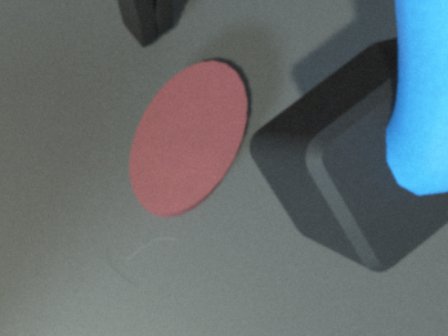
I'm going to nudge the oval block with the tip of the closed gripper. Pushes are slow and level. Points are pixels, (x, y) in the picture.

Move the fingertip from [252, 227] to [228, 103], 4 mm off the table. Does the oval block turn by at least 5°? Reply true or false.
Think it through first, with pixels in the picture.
In the picture, it goes mostly up.
The center of mass is at [188, 140].
The push's line passes right of the center of mass.
Pushing up, right of the center of mass, turns it counterclockwise.
Answer: true
